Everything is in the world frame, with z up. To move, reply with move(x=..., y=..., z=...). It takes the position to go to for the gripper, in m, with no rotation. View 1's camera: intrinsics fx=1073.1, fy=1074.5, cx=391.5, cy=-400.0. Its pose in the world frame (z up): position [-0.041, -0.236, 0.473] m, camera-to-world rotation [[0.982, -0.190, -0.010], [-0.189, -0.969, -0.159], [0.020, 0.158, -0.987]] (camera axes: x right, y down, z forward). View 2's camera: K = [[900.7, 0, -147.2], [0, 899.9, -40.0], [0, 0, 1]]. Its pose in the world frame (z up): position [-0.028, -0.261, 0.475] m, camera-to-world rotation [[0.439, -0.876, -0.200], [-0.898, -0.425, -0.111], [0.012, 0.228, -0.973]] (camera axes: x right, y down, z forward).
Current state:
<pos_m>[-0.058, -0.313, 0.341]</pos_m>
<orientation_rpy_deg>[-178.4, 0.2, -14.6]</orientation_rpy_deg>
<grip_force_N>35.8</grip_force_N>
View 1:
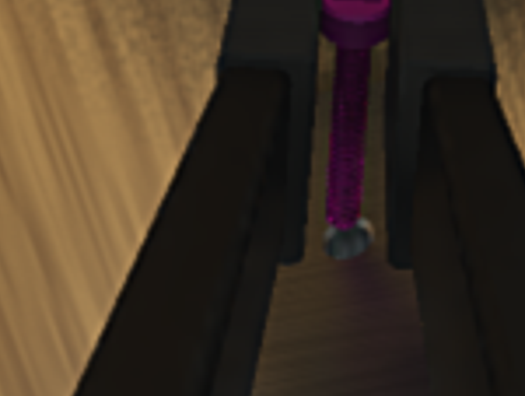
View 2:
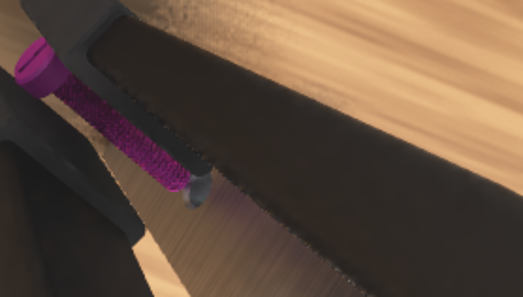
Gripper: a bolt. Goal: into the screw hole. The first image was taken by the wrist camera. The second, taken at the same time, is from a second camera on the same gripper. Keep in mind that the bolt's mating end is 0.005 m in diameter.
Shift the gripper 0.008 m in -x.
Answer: move(x=-0.066, y=-0.313, z=0.341)
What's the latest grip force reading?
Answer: 35.8 N
